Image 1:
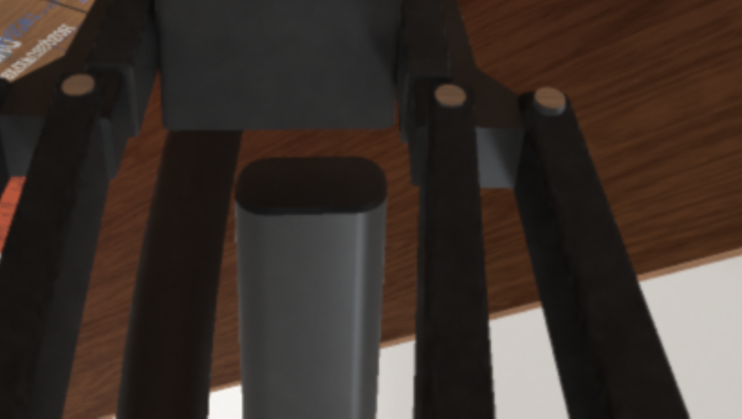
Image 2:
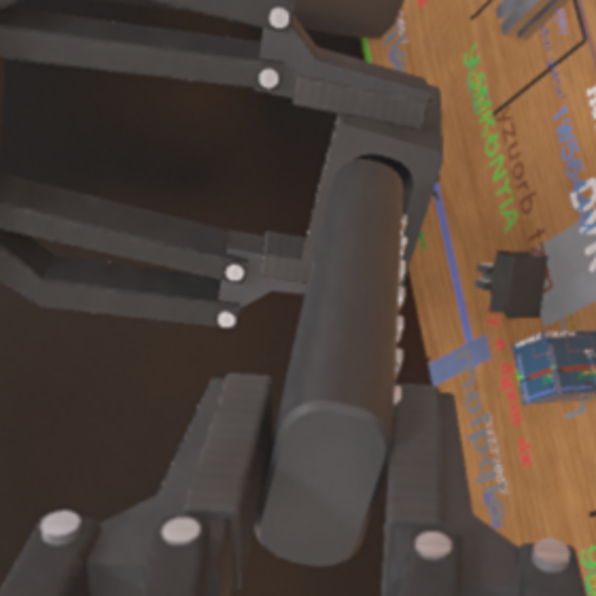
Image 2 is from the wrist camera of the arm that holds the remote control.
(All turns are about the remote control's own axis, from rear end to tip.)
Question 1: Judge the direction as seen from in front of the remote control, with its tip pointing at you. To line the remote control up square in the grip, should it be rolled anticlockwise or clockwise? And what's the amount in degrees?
12° clockwise
